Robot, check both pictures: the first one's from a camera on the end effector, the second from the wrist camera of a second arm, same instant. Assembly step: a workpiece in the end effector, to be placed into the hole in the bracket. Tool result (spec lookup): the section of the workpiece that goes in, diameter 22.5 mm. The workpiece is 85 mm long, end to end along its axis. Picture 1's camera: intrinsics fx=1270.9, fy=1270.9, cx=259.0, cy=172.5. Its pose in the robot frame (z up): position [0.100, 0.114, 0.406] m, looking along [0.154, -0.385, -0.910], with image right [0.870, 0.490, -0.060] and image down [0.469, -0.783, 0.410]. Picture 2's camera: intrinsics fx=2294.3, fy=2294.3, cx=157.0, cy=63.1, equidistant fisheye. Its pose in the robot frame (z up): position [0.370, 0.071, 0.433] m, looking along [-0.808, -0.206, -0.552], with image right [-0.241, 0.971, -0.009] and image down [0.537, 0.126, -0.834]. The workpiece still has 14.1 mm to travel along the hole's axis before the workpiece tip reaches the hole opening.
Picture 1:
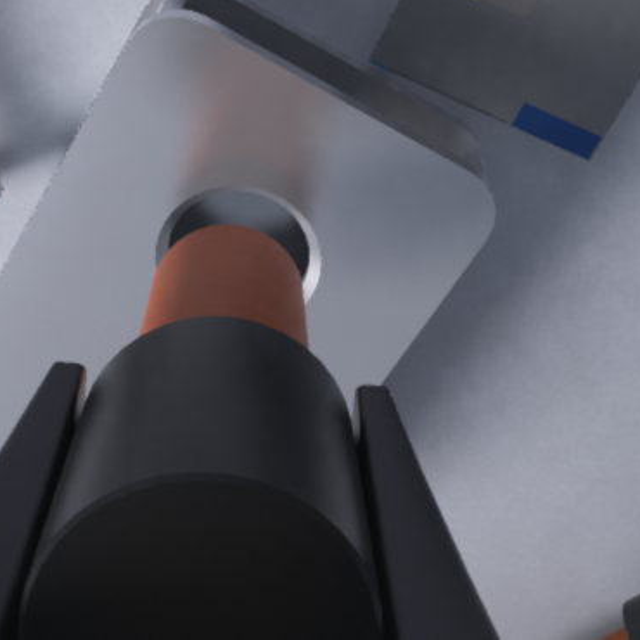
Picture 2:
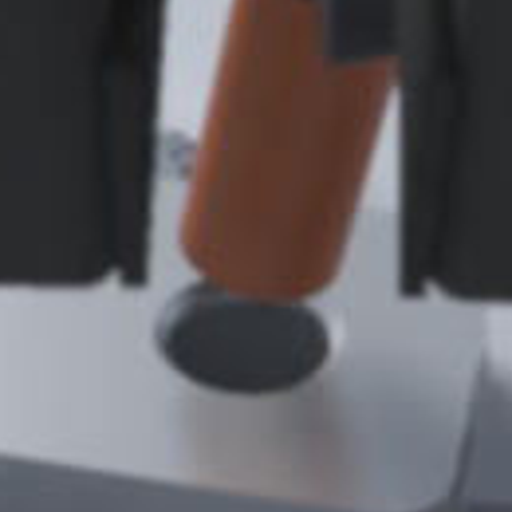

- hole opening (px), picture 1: (237, 260)
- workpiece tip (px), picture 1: (227, 297)
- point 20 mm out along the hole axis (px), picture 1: (227, 326)
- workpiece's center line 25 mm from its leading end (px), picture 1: (222, 363)
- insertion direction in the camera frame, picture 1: [0.06, -0.41, 0.91]
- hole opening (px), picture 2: (249, 331)
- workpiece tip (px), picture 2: (259, 246)
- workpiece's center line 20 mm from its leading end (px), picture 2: (291, 127)
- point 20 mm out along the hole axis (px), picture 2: (251, 215)
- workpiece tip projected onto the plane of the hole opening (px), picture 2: (257, 327)
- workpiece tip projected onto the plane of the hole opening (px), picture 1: (234, 253)

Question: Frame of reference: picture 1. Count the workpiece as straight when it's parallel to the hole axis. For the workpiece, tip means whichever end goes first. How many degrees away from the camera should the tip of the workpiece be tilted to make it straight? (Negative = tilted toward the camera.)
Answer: -10.7°

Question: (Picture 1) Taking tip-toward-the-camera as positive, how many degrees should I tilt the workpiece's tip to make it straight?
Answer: 10.7 degrees

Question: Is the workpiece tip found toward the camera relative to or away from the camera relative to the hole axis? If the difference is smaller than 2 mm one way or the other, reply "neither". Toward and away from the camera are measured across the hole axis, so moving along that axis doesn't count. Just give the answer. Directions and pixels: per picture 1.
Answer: neither

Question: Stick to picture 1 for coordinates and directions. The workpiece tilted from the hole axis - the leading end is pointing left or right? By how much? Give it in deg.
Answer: 1.7 deg left

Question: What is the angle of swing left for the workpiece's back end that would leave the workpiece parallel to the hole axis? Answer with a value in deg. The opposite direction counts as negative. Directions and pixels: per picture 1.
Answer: +1.7
